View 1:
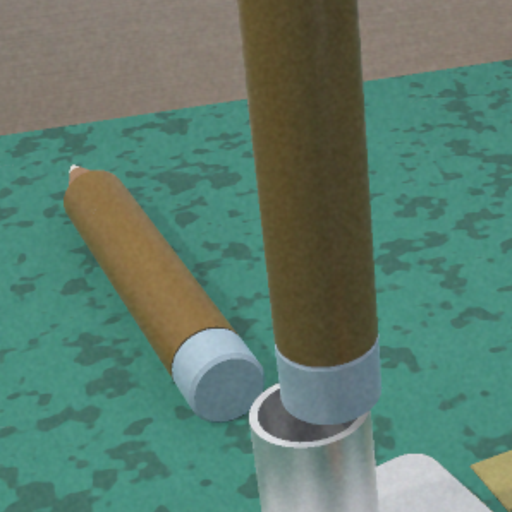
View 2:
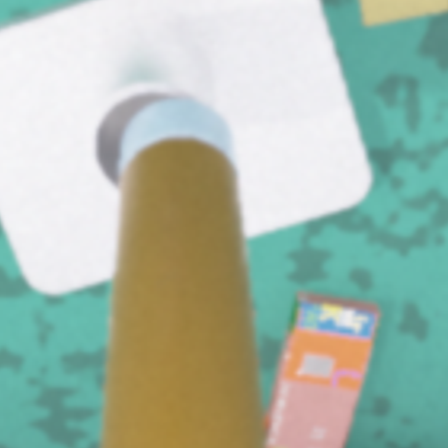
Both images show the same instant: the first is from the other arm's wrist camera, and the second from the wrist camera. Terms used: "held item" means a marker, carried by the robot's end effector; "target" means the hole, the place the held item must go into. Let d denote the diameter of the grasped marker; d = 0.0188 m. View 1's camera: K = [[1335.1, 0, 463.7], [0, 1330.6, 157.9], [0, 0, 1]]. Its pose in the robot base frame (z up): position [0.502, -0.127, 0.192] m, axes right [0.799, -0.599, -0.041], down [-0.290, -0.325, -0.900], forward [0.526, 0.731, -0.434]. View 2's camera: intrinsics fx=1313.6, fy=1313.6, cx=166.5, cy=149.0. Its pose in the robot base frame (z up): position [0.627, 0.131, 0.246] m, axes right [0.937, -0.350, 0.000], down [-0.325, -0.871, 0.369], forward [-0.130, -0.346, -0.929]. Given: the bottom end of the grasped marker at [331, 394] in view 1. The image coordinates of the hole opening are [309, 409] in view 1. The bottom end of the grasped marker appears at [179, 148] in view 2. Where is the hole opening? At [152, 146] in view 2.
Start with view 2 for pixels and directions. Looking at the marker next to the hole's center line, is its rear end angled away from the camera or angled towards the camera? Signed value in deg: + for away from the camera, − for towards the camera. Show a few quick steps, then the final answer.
If it were straight, the marker would be seen about 22° from end-on
It's seen about 27° from end-on
Its rear end leans 27 - 22 = 5° away from the camera, so its leading end points towards the camera
Answer: 5

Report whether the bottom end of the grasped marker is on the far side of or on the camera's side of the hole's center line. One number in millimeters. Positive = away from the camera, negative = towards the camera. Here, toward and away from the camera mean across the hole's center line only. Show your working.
View 2: leading end at [179, 148], hole at [152, 146]
View 1: leading end at [331, 394], hole at [309, 409]
Let g be the gap along the axis, d the offset away from view 2's camera, and s the offset to the right in view 2
s ≈ 4.5 mm
In view 2 it looks 0.1 mm out along the axis: 0.37 g + 0.93 d - 0.03 s = 0.1
In view 1 it looks 2.3 mm out along the axis: 0.81 g - 0.58 d + 0.07 s = 2.3
Solving: g = 2.0 mm, d = -0.6 mm
Answer: -0.6

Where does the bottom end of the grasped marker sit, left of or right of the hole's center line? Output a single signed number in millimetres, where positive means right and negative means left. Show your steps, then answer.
Leading end at [179, 148], hole at [152, 146]
Gap along the axis ≈ 2.0 mm
Pushed straight in, it lands at [179, 143]
Its miss has a component of 26.9 px right
Scale that way ≈ 6.04 px/mm
Offset = 26.9 / 6.04 = 4.5 mm
Answer: 4.5

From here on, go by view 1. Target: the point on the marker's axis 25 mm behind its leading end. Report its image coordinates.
[322, 286]

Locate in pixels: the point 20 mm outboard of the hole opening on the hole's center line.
[299, 319]

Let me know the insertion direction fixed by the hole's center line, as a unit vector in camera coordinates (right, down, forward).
[0.04, 0.90, 0.43]

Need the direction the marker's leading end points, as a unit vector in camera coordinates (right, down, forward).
[0.02, 0.86, 0.51]

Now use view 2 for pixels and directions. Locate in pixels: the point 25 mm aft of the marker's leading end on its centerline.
[180, 224]

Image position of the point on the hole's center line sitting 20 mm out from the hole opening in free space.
[150, 195]

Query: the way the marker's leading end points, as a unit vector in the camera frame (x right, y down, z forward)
[0.00, -0.45, 0.89]

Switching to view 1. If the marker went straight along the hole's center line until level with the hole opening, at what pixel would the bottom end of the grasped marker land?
[332, 403]
